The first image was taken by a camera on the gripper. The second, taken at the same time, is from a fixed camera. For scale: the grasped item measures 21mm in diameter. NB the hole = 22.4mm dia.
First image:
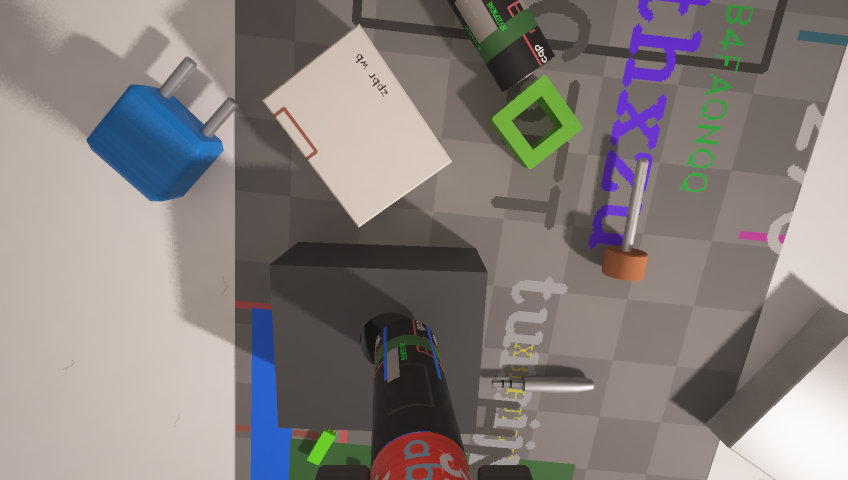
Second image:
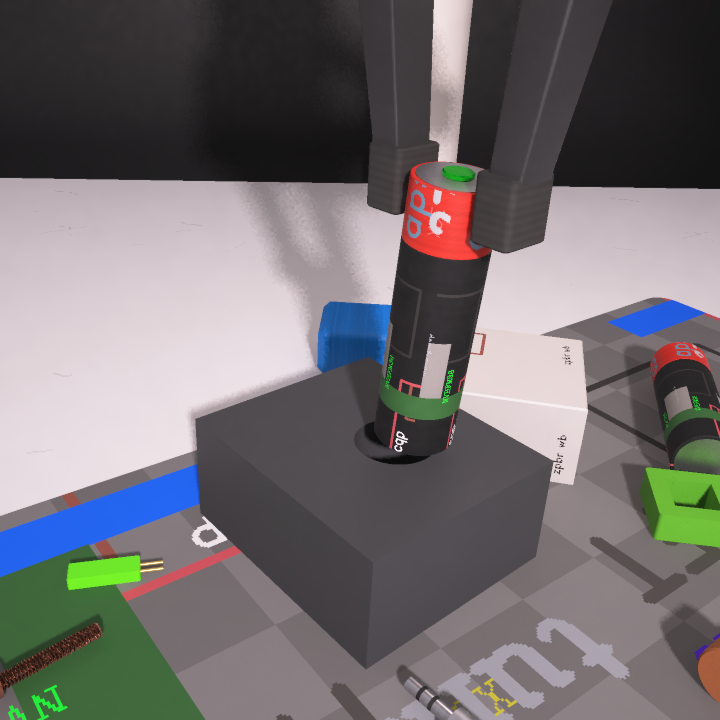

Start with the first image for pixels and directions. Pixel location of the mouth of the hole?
(391, 341)
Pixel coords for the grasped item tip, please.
(405, 346)
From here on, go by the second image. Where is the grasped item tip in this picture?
(413, 431)
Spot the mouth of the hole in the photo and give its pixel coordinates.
(395, 440)
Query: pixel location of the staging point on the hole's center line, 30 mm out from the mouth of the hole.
(403, 341)
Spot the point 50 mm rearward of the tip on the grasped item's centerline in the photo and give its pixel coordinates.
(443, 259)
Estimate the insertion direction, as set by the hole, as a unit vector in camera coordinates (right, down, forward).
[-0.05, 0.89, 0.46]
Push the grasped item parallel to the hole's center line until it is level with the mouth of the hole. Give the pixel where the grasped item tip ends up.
(411, 448)
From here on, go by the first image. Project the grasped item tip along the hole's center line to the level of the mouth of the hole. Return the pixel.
(406, 339)
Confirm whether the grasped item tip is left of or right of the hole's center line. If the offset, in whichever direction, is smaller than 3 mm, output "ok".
Right
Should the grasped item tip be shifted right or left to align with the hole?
Left
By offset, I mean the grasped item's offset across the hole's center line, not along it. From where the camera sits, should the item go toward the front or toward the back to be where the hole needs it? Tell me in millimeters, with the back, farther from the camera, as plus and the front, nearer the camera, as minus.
+1.5 mm
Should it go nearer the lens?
No
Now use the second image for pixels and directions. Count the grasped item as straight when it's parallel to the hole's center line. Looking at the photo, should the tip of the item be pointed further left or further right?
It should be pointed further right.
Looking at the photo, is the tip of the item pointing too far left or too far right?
It's pointing too far left.
